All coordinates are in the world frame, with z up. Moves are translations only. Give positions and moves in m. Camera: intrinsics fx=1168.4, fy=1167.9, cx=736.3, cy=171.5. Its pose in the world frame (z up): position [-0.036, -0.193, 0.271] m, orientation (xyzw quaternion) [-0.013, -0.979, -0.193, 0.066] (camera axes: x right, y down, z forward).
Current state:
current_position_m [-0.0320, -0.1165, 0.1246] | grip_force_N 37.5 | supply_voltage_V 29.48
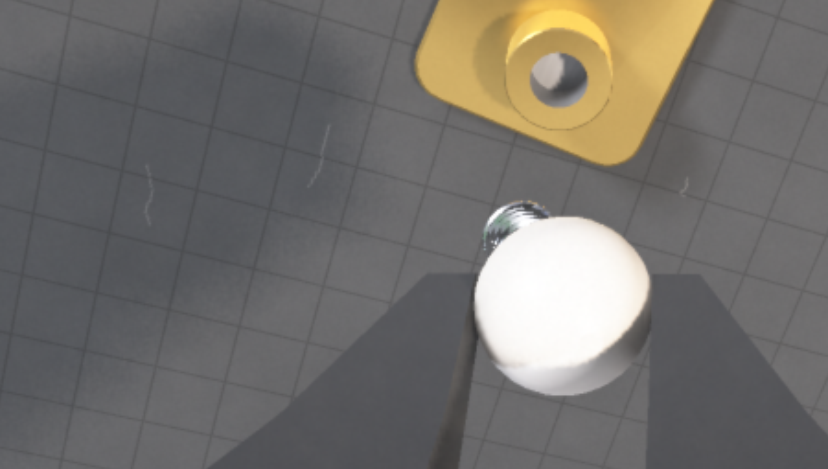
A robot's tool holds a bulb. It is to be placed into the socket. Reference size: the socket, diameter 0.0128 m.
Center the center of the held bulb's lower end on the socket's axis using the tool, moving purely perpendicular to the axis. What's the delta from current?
[-0.0057, 0.0010, 0.0000]
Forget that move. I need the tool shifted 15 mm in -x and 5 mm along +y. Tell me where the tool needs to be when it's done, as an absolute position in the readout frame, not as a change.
[-0.0470, -0.1115, 0.1246]
